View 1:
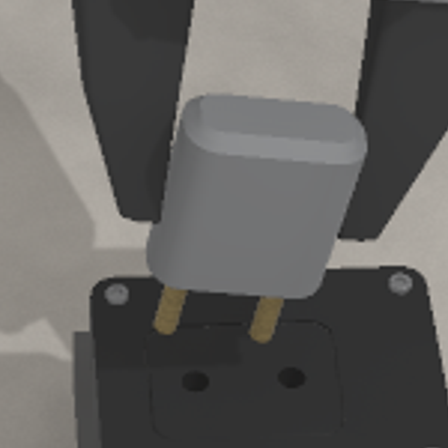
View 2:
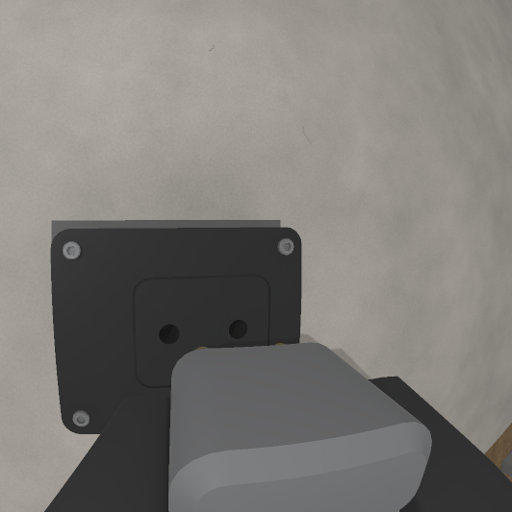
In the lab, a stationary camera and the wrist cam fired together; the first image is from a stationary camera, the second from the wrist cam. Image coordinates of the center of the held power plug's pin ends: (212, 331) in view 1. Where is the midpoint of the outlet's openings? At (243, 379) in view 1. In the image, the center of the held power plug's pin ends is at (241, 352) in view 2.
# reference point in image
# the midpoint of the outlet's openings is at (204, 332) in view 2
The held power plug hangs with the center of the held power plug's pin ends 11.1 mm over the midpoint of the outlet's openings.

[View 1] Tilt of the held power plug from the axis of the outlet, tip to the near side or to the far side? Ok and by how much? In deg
Near side, 3.3°
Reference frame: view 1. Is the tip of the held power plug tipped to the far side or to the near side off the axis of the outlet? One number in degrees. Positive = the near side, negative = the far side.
3.3
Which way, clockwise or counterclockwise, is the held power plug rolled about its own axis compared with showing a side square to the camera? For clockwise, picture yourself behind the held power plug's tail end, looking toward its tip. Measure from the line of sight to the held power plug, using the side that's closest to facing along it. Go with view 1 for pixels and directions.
Counterclockwise
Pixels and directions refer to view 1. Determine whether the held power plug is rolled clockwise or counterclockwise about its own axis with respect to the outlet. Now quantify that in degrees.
0.0°
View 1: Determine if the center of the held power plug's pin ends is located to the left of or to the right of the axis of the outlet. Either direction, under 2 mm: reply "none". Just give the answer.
Left
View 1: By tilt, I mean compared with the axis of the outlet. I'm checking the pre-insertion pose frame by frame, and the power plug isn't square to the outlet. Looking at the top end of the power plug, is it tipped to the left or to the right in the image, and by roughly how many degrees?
To the right, about 9.6°
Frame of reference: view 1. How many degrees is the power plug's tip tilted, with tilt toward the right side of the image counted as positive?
-9.6°
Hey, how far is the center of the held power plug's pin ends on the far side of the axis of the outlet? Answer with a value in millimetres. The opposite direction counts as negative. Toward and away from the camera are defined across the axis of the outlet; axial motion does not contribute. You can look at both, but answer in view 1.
2.1
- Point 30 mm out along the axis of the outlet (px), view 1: (252, 274)
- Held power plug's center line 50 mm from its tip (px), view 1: (272, 138)
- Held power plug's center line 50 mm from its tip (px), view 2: (308, 482)
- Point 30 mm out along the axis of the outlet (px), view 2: (244, 369)
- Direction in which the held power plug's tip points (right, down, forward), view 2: [0.01, 0.00, 1.00]
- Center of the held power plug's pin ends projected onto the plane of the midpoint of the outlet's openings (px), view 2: (227, 341)
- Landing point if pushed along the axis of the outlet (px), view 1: (209, 369)
